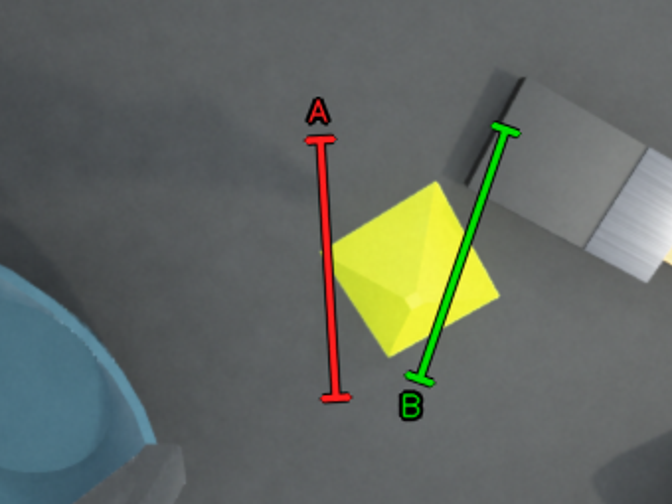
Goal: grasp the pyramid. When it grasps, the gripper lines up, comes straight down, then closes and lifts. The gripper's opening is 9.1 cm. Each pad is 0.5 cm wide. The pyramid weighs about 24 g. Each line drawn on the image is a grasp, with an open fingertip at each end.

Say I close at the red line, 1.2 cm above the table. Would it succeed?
No
